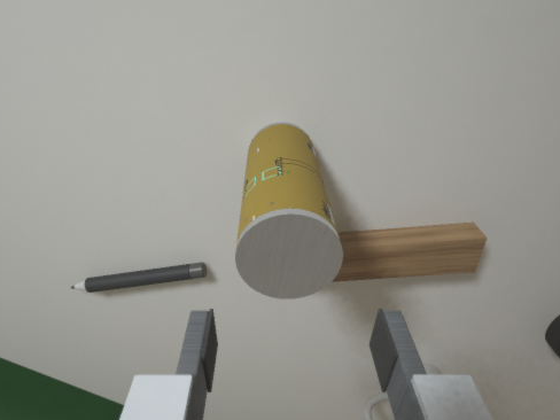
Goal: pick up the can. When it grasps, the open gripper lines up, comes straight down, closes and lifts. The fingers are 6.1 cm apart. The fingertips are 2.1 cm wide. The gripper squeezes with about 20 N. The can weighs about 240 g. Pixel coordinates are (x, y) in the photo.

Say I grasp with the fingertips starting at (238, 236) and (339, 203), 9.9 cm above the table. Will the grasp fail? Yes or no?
No
